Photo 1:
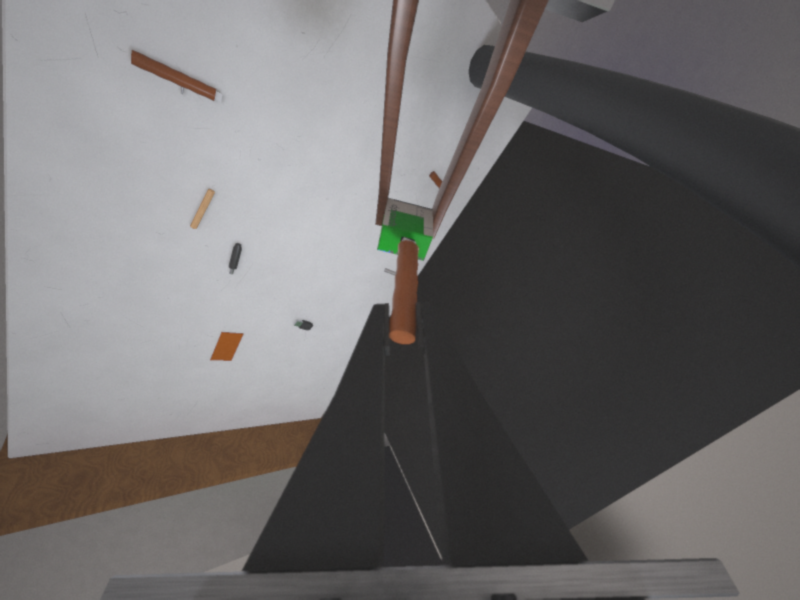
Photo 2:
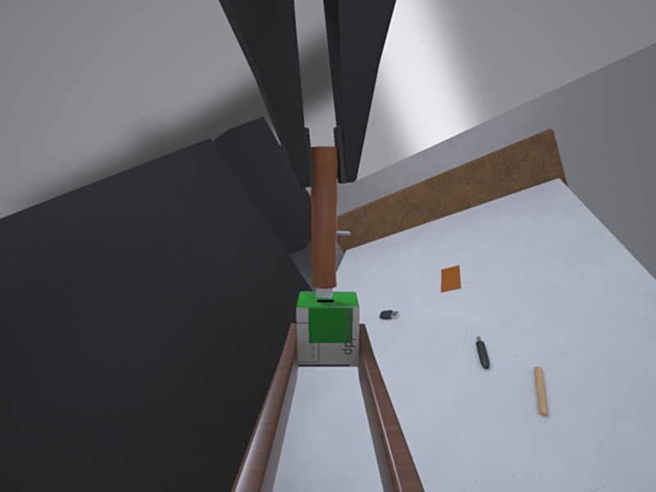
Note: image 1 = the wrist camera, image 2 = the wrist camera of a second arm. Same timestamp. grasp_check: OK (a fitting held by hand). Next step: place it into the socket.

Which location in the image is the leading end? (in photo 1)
(408, 241)

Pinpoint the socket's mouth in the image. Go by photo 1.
(407, 240)

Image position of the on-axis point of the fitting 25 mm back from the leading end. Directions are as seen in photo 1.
(406, 270)

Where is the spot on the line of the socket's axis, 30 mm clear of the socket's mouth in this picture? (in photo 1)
(404, 275)

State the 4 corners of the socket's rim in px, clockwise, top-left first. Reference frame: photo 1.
(401, 236), (414, 239), (413, 244), (400, 241)

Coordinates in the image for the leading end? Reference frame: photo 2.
(324, 296)

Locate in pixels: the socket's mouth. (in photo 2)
(325, 300)

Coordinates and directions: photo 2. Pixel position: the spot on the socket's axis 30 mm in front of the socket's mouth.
(325, 239)

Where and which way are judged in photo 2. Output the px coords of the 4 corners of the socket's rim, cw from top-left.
(317, 299), (333, 299), (333, 302), (317, 302)

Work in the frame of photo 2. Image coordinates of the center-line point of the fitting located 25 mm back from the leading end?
(324, 244)

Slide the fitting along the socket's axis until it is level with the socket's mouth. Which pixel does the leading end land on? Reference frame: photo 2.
(324, 302)

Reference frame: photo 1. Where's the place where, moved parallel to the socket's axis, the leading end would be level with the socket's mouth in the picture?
(409, 238)

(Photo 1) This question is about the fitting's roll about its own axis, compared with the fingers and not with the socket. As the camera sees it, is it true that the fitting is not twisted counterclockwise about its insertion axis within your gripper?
Yes

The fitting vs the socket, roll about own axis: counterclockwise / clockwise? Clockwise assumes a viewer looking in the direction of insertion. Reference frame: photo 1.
Clockwise

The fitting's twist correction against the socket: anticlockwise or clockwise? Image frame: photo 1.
The twist correction is anticlockwise.

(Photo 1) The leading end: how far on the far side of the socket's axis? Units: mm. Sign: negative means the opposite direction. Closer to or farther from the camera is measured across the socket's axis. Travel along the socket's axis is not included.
-1

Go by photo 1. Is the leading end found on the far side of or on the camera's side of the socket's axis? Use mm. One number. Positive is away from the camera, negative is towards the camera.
-1

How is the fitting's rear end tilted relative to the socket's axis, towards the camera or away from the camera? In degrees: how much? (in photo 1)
0 degrees

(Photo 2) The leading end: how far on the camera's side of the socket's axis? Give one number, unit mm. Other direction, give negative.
2
